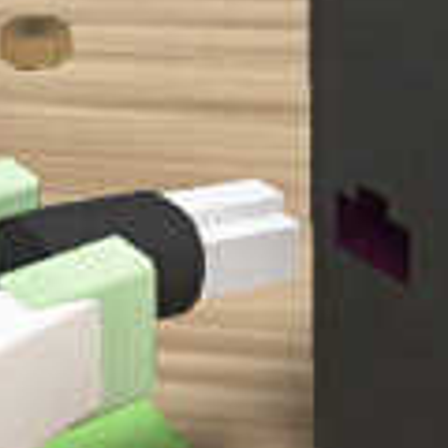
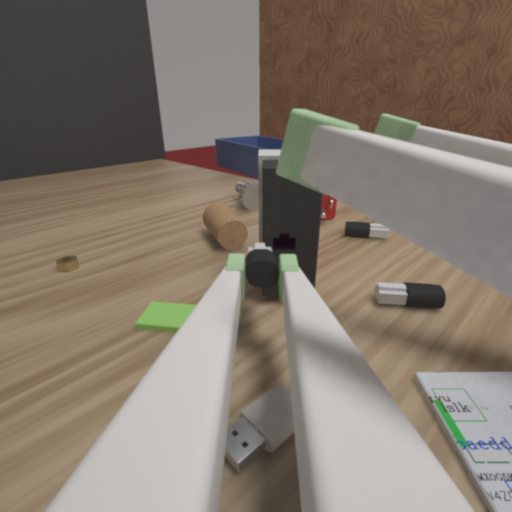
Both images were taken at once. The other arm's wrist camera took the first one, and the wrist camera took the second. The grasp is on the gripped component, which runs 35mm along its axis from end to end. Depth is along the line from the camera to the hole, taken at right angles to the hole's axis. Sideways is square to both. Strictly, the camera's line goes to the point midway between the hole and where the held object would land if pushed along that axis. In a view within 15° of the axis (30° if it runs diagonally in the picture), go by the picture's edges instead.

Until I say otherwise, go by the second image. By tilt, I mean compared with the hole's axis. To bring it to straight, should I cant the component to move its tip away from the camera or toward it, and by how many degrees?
Tip toward the camera, 10°
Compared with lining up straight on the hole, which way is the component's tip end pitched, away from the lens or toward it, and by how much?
Away from the lens, 10°
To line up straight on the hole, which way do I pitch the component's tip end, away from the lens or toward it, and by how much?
Toward the lens, 10°
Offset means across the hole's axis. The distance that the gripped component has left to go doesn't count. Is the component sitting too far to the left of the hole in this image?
Yes
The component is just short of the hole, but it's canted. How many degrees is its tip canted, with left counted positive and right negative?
+3°
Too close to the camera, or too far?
Too far.
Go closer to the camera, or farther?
Closer.
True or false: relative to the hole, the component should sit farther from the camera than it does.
False
